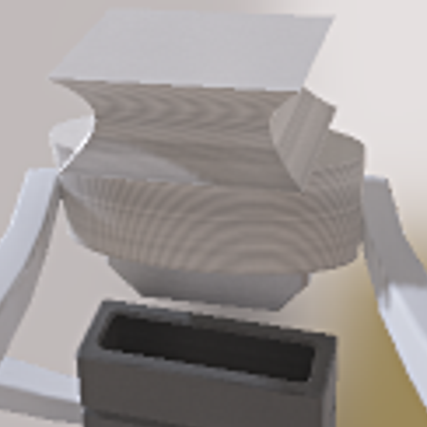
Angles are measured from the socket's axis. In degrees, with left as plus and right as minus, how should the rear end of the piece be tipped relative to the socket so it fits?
-2°
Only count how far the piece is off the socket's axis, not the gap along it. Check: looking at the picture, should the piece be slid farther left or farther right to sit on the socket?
Farther left
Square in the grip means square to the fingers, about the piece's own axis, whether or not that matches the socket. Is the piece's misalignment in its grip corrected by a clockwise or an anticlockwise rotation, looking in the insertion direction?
Anticlockwise
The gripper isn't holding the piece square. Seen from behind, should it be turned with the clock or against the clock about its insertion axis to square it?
It should be turned against the clock.
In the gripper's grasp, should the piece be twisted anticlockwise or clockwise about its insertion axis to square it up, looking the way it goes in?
Anticlockwise
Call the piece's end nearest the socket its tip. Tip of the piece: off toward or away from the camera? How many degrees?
Toward, 7°
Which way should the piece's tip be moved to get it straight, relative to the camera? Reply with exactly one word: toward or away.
away
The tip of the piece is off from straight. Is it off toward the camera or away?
toward
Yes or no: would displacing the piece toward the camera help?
Yes
